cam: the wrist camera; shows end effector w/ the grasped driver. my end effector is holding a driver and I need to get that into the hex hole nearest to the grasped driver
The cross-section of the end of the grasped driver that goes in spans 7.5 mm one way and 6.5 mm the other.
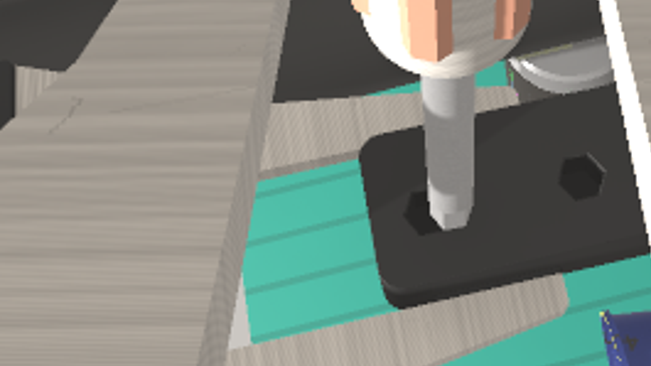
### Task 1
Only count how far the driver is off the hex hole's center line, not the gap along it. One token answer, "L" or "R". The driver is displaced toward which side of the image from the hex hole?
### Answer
R

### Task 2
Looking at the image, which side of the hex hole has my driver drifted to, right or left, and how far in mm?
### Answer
Right, 4 mm

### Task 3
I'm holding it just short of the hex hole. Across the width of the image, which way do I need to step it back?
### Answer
To the left.

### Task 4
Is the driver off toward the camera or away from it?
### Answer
toward

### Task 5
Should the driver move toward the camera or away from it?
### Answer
away

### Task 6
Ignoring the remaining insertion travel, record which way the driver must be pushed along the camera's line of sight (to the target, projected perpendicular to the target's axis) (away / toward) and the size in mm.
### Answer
Away, 2 mm
